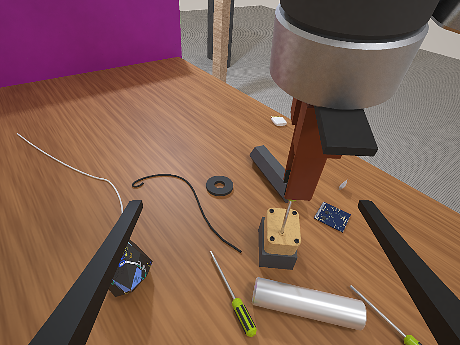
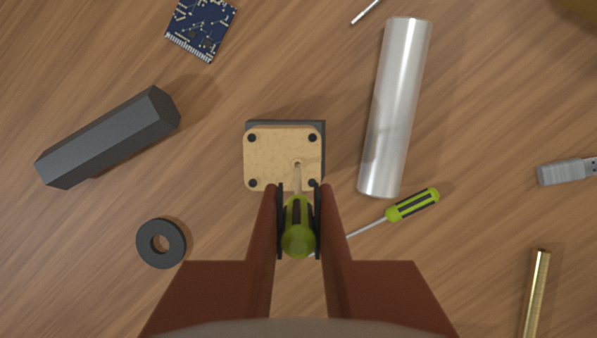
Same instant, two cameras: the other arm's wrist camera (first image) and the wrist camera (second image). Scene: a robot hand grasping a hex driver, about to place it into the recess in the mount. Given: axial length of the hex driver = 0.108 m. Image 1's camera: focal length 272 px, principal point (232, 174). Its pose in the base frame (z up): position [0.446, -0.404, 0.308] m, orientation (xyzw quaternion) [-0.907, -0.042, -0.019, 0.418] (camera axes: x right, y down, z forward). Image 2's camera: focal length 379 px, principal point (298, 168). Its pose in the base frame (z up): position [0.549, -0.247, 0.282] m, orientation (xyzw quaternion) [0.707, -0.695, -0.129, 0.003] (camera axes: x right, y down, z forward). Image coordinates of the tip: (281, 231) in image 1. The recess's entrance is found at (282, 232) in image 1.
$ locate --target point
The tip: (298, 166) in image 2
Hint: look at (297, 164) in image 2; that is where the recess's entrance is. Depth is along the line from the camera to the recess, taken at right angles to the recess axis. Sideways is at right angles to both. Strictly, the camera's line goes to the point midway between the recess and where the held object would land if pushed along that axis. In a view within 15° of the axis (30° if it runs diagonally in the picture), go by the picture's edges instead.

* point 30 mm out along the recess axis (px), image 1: (287, 219)
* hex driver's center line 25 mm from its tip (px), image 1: (284, 220)
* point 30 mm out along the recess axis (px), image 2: (298, 174)
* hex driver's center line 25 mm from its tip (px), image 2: (298, 177)
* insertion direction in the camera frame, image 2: [-0.01, -0.19, 0.98]
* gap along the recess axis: 1.4 mm
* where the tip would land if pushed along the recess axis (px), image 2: (298, 165)
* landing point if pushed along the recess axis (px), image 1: (281, 232)

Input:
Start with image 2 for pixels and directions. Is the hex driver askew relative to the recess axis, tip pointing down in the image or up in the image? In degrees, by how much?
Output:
4° up

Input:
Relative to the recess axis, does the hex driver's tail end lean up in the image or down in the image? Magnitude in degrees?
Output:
4° down

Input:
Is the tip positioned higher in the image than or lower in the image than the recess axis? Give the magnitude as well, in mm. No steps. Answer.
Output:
0.7 mm lower

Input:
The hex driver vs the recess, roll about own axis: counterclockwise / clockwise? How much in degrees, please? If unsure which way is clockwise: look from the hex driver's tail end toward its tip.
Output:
Unclear from this view: somewhere between 29° clockwise and 12° counterclockwise. I'd look again from closer, or from another side.

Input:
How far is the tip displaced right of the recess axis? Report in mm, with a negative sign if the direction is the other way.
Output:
0.6

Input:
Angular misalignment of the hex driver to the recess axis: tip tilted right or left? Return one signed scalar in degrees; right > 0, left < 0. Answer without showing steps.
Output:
1
